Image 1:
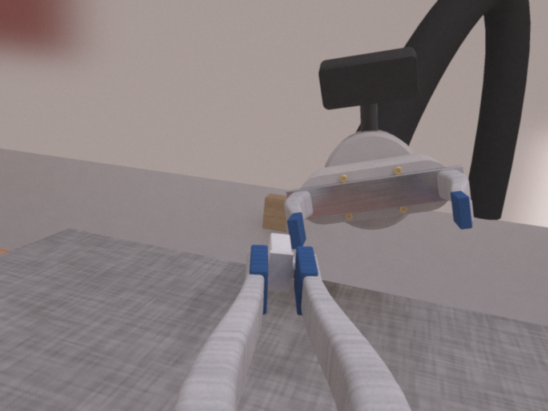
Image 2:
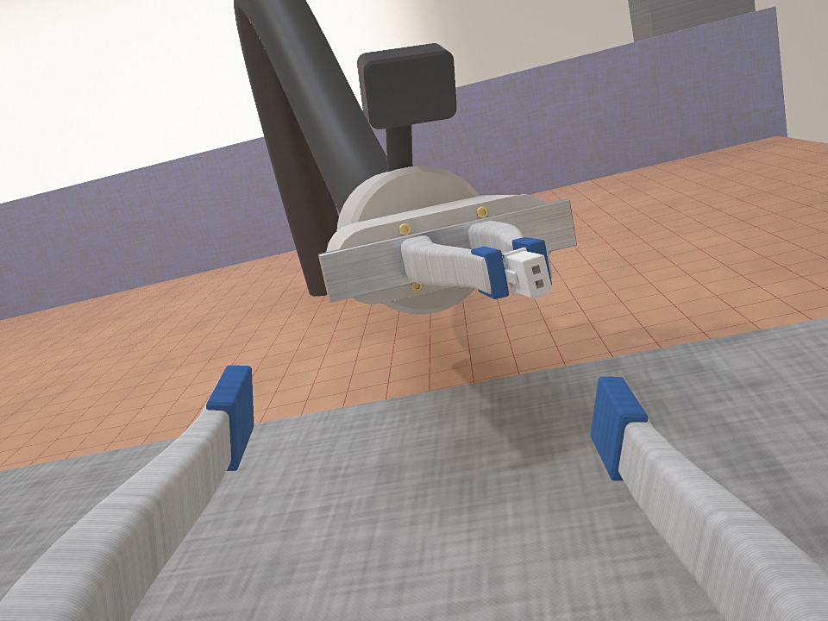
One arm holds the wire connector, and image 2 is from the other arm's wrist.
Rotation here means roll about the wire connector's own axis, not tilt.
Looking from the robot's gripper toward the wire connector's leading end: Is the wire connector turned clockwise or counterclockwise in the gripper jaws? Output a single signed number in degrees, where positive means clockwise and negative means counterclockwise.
4
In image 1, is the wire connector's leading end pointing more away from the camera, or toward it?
away
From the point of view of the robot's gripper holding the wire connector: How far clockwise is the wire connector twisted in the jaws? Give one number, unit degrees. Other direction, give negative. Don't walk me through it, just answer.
4
